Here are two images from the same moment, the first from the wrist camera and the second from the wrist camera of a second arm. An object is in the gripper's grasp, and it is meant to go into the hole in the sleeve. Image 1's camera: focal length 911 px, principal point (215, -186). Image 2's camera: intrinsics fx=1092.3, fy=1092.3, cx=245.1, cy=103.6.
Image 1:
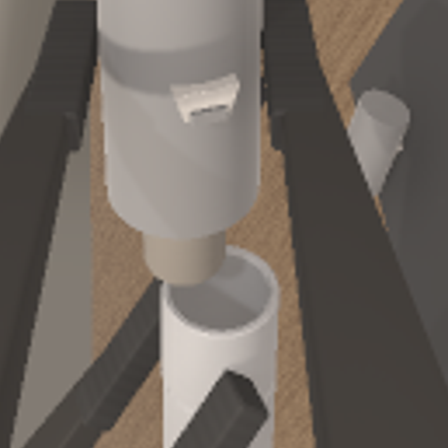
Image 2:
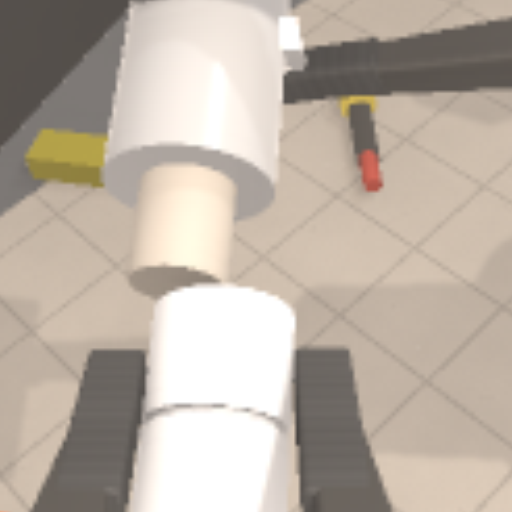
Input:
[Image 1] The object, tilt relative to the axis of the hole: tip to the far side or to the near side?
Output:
Far side
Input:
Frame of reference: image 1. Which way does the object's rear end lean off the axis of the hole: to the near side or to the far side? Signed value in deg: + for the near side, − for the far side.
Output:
2
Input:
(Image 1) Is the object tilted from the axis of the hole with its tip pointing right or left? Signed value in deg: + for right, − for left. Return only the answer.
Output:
1
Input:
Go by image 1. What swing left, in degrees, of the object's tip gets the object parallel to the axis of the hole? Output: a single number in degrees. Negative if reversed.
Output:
1
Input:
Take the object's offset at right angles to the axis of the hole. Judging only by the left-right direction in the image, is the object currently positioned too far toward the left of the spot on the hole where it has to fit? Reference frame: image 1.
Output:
Yes
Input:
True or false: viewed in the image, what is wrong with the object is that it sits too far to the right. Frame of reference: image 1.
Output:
False
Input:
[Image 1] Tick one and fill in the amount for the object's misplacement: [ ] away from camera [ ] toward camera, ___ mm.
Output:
Away from camera, 5.6 mm
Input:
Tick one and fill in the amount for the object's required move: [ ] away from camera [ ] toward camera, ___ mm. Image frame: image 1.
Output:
Toward camera, 5.6 mm
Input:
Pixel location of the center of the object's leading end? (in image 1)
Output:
(185, 254)
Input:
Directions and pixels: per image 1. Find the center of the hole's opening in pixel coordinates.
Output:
(220, 287)
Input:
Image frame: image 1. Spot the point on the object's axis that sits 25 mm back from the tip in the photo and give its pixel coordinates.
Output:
(182, 147)
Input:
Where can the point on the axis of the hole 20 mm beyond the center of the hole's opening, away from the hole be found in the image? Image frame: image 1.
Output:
(222, 199)
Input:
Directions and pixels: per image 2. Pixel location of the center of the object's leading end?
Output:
(176, 284)
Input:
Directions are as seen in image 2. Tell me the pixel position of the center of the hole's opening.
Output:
(224, 312)
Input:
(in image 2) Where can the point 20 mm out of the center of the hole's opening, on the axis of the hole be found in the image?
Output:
(233, 202)
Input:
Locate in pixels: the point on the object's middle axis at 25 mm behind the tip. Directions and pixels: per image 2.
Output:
(193, 146)
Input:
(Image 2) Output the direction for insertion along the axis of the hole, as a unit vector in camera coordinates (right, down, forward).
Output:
[-0.06, 0.84, -0.55]
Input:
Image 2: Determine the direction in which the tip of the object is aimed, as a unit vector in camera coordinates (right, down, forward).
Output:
[-0.08, 0.85, -0.52]
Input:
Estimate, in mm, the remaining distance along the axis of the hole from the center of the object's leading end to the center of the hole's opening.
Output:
2.4 mm
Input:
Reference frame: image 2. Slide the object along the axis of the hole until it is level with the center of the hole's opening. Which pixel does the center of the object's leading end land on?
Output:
(174, 299)
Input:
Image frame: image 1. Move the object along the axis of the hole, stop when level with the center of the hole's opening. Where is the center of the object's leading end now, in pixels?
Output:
(185, 264)
